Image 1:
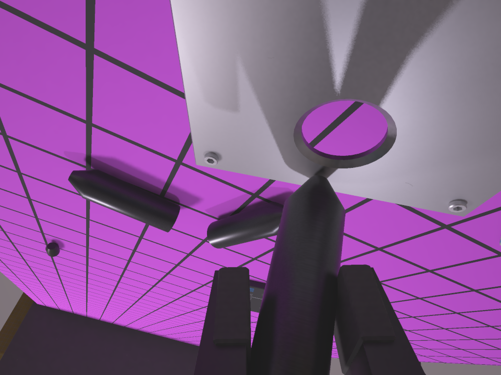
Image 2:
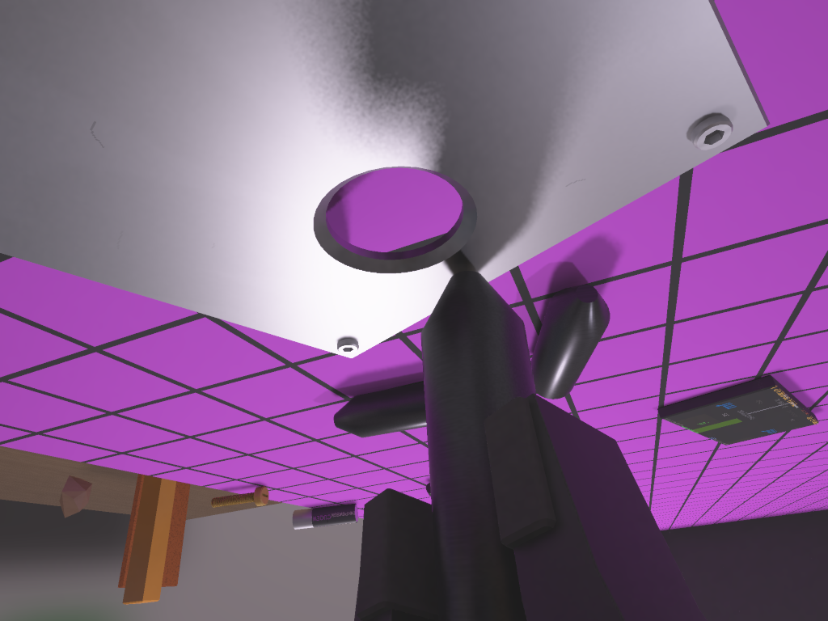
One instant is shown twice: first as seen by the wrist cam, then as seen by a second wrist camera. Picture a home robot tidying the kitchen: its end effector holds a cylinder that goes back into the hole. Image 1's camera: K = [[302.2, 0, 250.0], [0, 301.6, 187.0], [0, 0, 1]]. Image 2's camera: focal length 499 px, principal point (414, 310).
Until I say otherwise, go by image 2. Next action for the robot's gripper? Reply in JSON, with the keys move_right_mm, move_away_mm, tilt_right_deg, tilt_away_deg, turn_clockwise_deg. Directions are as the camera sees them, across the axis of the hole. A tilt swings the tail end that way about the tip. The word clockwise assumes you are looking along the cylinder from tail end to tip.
{"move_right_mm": -9.5, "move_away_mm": -14.2, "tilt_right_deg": 2, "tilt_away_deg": -2, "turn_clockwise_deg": 0}
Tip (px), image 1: (318, 181)
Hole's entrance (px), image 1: (342, 138)
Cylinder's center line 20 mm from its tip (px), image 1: (308, 245)
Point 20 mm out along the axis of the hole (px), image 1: (339, 210)
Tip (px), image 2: (466, 279)
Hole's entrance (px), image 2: (396, 227)
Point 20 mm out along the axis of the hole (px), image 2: (407, 355)
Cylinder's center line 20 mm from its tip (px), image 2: (479, 396)
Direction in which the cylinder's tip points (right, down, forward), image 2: [-0.05, -0.89, 0.46]
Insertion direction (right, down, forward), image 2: [-0.09, -0.86, 0.50]
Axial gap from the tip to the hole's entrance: 1.2 mm
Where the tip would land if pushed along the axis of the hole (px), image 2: (465, 273)
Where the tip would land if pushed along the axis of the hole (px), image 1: (319, 177)
